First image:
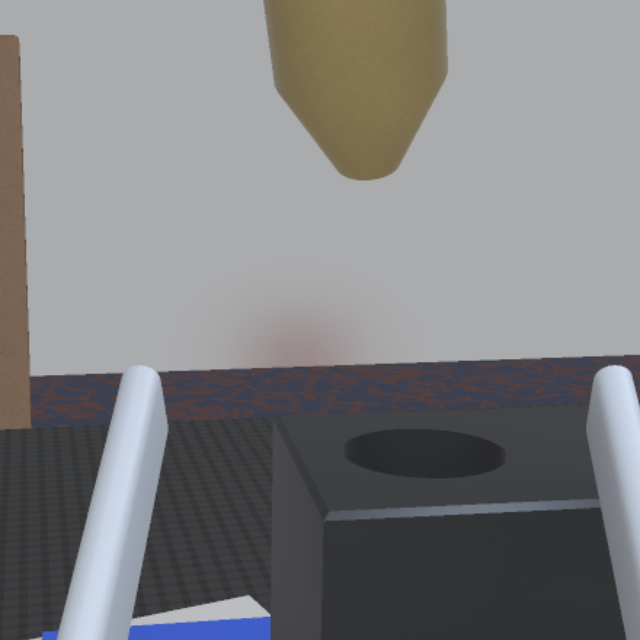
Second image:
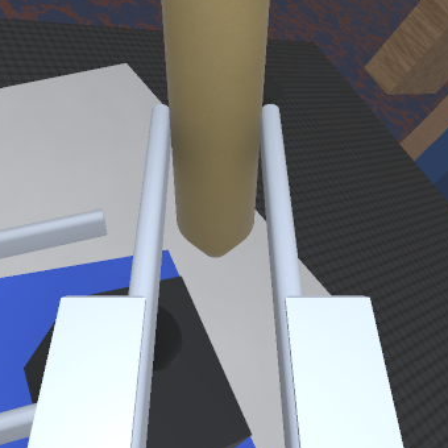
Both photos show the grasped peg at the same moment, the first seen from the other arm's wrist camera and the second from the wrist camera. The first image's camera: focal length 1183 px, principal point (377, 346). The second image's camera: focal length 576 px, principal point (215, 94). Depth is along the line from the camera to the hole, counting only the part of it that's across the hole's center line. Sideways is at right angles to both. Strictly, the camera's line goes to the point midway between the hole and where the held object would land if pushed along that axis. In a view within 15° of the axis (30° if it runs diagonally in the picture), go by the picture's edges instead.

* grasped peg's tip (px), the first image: (367, 162)
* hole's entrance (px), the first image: (424, 451)
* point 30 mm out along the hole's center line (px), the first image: (433, 232)
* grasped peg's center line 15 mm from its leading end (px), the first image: (359, 60)
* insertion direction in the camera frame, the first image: [-0.03, 0.98, 0.21]
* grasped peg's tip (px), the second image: (215, 245)
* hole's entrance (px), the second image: (150, 334)
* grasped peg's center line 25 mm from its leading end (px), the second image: (215, 190)
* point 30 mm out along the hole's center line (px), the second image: (192, 286)
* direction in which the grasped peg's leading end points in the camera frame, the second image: [0.00, 0.76, 0.64]
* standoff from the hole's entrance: 38.5 mm
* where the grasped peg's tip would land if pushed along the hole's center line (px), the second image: (161, 308)
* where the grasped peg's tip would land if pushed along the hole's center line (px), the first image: (360, 437)
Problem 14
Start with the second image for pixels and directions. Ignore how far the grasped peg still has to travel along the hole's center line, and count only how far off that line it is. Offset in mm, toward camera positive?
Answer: -10.2 mm
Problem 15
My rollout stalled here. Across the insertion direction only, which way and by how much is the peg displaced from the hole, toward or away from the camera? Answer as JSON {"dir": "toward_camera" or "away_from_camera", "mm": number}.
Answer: {"dir": "away_from_camera", "mm": 10.2}
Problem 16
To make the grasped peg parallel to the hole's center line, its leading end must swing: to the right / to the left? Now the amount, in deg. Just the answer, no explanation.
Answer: 22 deg left
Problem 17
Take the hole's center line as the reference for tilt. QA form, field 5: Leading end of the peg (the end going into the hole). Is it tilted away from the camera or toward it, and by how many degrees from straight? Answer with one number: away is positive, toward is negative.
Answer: 18°
